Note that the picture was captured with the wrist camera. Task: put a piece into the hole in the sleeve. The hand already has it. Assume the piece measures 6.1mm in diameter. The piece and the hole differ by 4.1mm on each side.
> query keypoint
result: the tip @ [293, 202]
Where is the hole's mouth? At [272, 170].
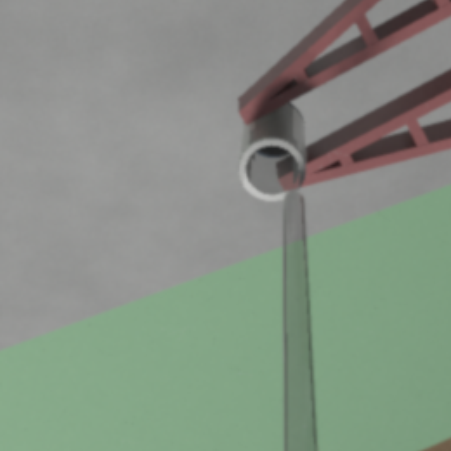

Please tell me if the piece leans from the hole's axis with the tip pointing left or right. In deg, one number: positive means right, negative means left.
0

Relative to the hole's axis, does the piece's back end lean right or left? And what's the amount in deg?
0 degrees

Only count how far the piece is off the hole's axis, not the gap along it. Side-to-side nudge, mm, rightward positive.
-6 mm

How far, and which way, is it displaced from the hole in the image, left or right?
6 mm right

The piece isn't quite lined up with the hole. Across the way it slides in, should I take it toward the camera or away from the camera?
toward

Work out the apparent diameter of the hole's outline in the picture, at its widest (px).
53 px

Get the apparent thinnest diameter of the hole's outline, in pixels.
49 px

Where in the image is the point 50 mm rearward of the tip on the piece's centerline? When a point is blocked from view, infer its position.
[296, 291]

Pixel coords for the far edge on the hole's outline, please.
[272, 194]

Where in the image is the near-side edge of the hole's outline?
[272, 145]

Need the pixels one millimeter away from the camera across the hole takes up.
3.5

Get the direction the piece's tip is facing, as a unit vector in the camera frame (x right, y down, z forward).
[-0.03, -0.48, 0.88]

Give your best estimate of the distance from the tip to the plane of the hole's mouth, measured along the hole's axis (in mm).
0 mm

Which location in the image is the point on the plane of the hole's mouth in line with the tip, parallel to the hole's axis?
[293, 201]

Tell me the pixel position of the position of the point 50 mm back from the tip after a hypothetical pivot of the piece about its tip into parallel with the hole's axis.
[294, 292]
